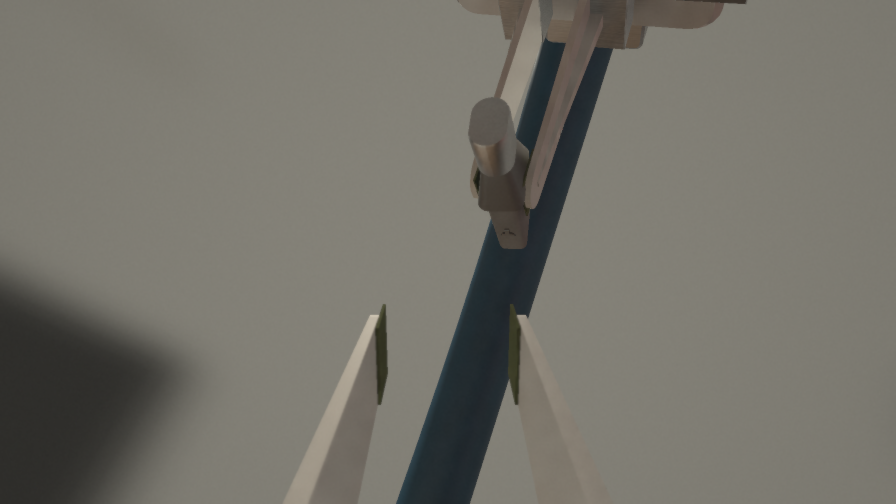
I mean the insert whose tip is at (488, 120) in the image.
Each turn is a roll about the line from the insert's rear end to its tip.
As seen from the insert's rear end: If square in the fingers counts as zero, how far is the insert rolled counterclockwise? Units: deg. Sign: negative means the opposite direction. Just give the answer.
-11

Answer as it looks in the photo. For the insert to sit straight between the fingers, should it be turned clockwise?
yes

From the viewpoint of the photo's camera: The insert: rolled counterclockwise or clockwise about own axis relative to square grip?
counterclockwise
